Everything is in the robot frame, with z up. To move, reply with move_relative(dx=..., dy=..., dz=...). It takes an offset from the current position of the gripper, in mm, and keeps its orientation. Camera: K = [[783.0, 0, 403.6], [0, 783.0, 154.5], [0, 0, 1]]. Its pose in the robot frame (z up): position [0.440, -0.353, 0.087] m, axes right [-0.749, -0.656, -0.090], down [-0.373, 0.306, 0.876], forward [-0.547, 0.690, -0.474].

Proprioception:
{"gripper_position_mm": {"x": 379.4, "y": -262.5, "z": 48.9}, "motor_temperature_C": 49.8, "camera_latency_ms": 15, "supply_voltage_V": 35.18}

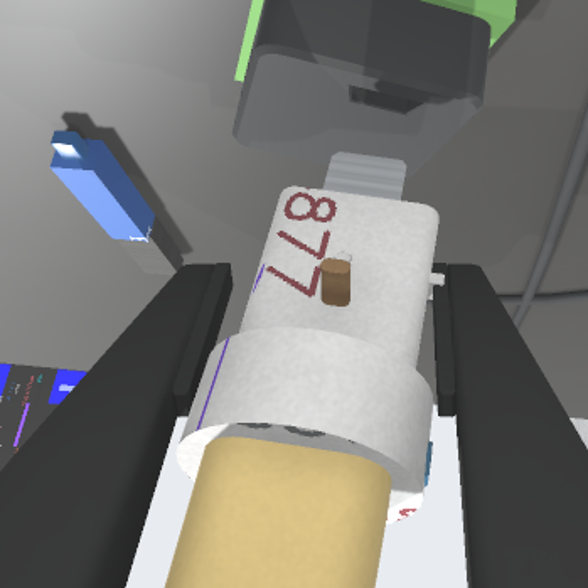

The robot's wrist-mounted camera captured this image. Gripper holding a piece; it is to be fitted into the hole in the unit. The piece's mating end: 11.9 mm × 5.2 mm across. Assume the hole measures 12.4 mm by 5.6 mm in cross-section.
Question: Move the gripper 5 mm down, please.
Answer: move_relative(dx=0.0, dy=0.0, dz=-5.0)
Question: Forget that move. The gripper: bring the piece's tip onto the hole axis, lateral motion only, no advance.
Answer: move_relative(dx=1.7, dy=-3.2, dz=0.5)
